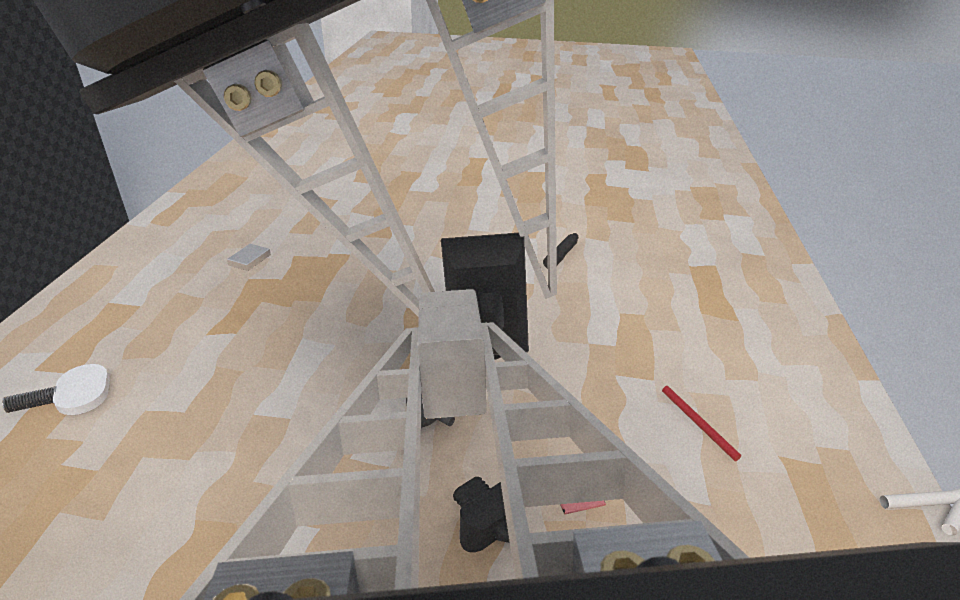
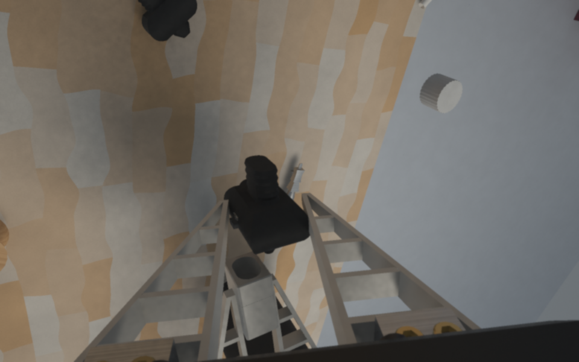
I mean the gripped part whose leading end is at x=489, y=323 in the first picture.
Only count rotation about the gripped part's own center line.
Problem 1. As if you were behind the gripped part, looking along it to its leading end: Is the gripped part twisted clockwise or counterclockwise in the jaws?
counterclockwise
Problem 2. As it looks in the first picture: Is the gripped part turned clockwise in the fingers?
yes
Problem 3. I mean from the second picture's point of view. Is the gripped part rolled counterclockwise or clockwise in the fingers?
counterclockwise
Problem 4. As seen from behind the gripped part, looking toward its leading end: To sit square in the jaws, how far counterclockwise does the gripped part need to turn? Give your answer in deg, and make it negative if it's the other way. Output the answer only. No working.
-18
